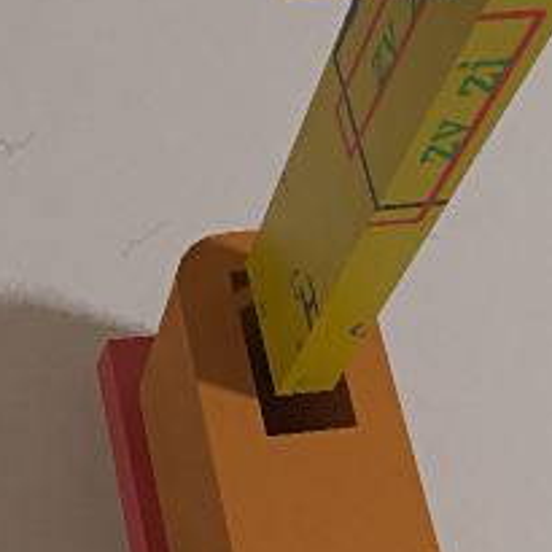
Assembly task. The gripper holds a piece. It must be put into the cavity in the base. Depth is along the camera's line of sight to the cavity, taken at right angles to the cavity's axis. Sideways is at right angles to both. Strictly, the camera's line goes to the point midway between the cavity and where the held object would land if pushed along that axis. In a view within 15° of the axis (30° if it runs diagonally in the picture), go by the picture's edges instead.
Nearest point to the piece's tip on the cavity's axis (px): (296, 339)
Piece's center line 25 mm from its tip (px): (348, 204)
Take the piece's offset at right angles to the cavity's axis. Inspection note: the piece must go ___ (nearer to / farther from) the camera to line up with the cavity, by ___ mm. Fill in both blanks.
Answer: Nearer to, 1.0 mm
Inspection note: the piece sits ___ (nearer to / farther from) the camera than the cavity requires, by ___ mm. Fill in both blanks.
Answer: Farther from, 1.0 mm
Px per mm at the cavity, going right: 8.9
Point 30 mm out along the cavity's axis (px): (369, 201)
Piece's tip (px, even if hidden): (287, 327)
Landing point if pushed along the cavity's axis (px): (283, 334)
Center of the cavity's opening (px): (292, 347)
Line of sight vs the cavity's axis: 31°
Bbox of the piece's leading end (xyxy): [248, 263, 327, 393]
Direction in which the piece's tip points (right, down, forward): [-0.09, 0.39, 0.91]
